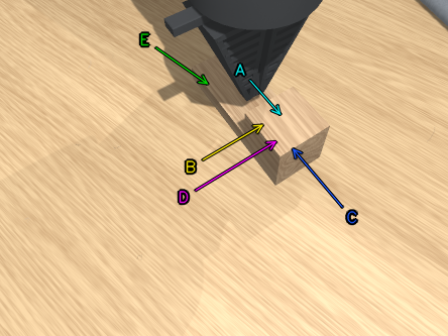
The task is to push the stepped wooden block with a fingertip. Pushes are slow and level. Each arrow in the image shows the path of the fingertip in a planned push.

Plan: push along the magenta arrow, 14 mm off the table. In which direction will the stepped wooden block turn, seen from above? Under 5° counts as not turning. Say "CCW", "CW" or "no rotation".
CCW
